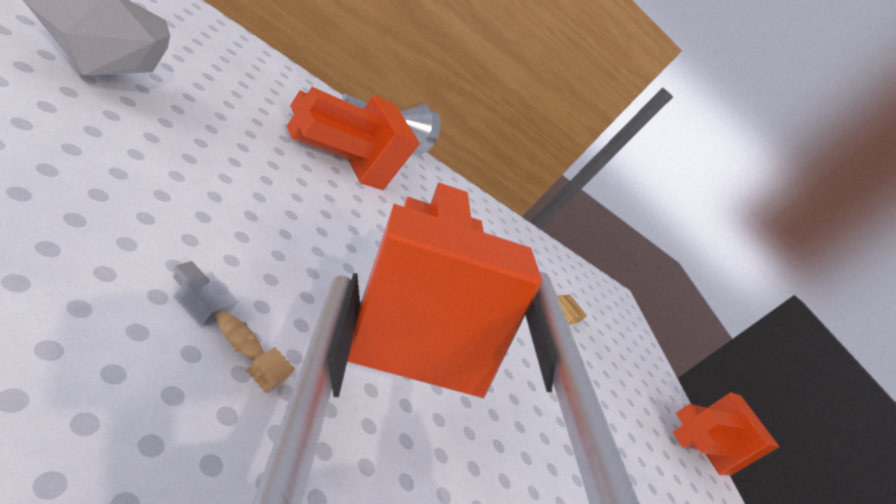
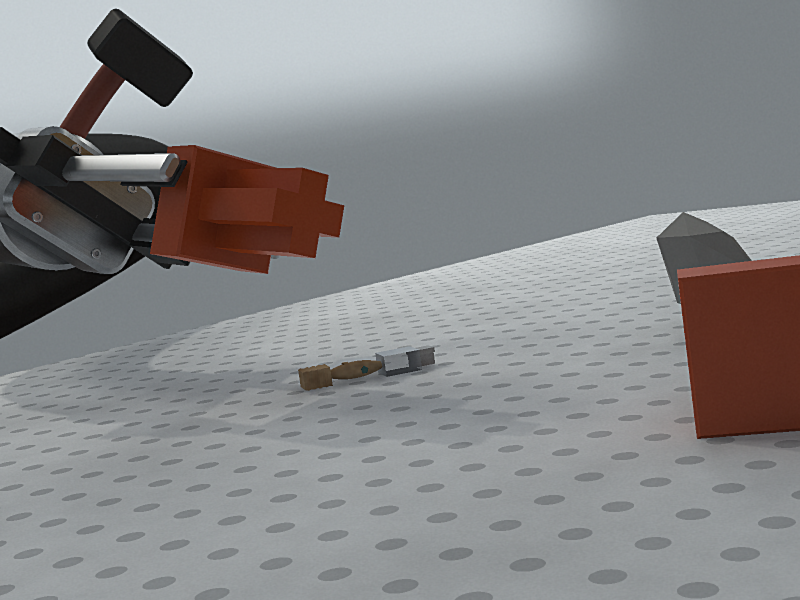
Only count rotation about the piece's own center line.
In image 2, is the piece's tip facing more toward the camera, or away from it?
toward
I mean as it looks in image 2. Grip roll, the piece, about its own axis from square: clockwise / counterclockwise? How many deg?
counterclockwise, 20°
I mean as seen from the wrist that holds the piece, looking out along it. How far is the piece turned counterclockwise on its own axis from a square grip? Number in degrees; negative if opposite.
-20
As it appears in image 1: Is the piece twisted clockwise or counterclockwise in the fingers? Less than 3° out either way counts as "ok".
clockwise
